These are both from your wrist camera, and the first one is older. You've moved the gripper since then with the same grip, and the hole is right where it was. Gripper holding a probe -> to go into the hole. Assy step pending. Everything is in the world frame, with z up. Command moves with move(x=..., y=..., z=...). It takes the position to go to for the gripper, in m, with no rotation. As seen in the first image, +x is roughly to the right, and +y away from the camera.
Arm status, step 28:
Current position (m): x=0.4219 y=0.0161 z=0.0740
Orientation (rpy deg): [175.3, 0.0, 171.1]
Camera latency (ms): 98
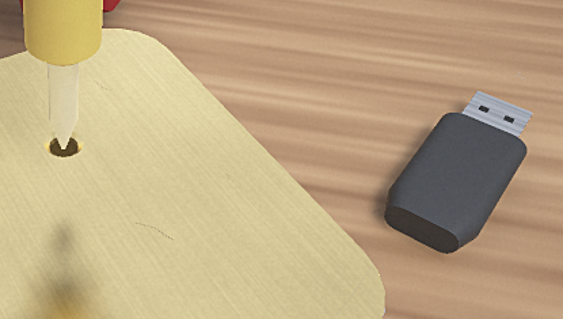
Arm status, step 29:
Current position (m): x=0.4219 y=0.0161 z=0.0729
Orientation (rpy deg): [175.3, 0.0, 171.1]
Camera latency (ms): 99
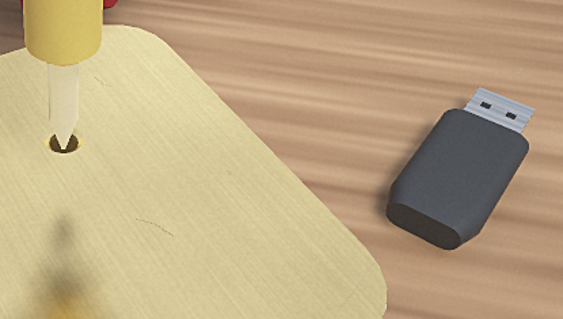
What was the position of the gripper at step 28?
x=0.4219 y=0.0161 z=0.0740
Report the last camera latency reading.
99 ms
